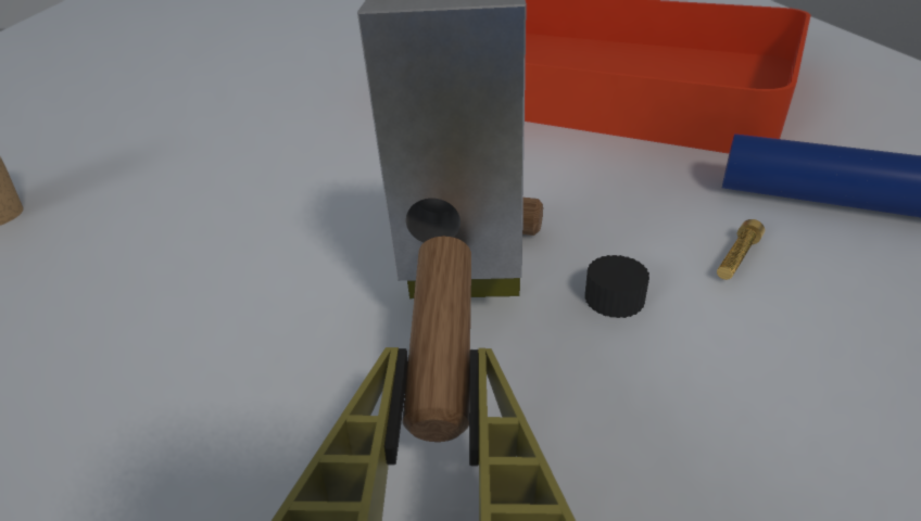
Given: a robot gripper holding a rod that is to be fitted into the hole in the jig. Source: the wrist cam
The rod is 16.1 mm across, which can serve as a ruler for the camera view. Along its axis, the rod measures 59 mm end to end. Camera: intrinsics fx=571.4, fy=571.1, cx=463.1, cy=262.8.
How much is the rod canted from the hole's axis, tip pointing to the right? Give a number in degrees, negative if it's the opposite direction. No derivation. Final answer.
-2
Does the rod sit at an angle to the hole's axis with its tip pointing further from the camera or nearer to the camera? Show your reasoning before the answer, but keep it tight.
If it were straight, the rod would be seen about 35° from end-on
It's seen about 47° from end-on
Its tail end leans 47 - 35 = 12° further from the camera, so its tip points nearer to the camera
Final answer: Nearer
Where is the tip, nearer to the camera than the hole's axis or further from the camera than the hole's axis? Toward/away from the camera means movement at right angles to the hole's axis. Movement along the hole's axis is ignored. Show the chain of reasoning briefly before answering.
Tip at (445, 249), hole at (433, 221)
Gap along the axis ≈ 3.4 mm
Pushed straight in, it lands at (445, 243)
Its miss has a component of 20.2 px further from the camera
Scale that way ≈ 2.71 px/mm
Offset = 20.2 / 2.71 = 7.5 mm
Final answer: Further
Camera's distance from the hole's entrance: 17.4 cm
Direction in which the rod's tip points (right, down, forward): [0.02, -0.75, 0.66]
